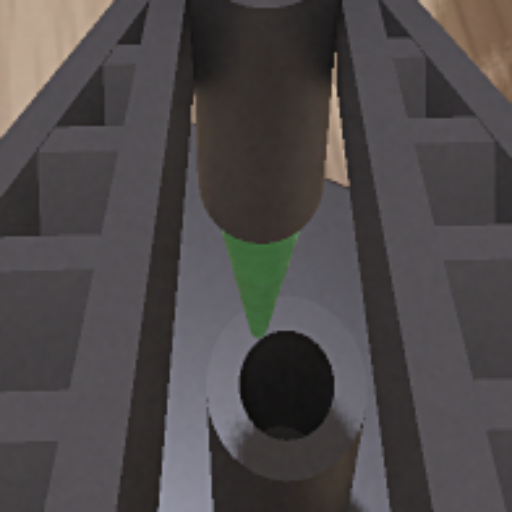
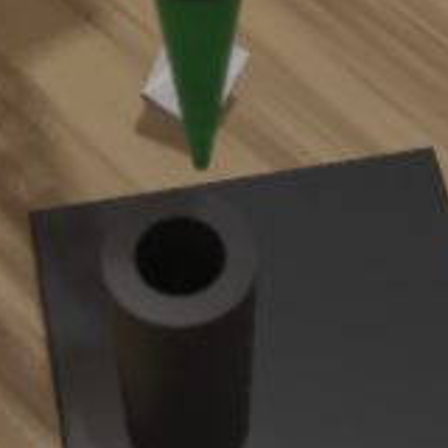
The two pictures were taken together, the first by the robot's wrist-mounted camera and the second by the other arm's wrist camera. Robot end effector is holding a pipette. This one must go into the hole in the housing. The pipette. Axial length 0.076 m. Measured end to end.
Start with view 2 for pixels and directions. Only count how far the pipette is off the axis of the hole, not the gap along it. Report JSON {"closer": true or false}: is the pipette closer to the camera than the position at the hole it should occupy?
{"closer": false}
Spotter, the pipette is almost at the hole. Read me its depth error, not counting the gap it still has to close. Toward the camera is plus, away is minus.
-2.1 mm
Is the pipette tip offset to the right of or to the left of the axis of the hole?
right
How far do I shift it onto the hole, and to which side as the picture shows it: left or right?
2.9 mm to the left
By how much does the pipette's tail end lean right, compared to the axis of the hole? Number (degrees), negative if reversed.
0
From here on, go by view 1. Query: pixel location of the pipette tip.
[258, 328]
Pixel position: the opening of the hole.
[286, 383]
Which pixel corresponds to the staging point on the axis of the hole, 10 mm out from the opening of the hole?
[288, 352]
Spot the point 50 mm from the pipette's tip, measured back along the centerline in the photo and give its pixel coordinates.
[262, 104]
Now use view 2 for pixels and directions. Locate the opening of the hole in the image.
[180, 256]
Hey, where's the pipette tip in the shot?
[201, 163]
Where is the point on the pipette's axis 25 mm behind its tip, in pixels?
[198, 28]
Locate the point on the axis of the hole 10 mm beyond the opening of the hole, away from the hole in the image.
[178, 215]
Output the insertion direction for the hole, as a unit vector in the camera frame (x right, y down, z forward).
[-0.02, 0.49, 0.87]
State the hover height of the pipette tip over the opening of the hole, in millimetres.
18.0 mm
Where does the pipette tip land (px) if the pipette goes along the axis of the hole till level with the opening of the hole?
[202, 241]
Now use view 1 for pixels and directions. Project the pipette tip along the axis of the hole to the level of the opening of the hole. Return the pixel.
[257, 386]
